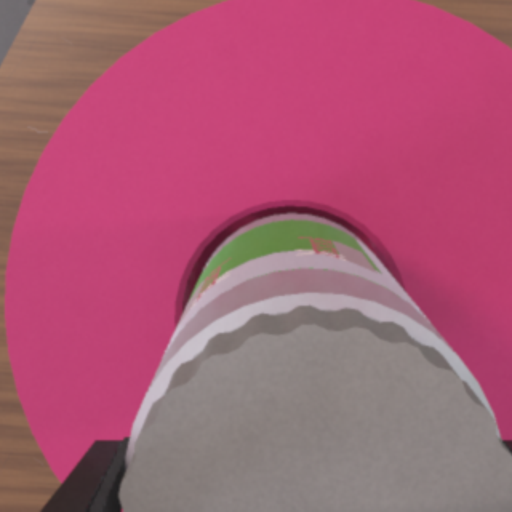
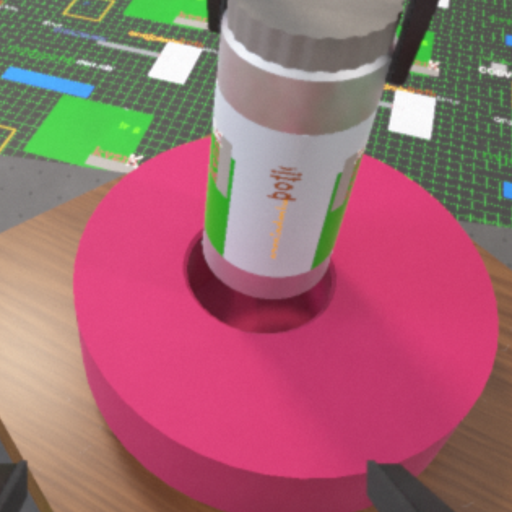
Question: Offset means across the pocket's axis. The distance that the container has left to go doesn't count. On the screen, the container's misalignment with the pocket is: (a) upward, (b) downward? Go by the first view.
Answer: (a) upward
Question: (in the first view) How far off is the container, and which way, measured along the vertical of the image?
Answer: 4 mm toward the top
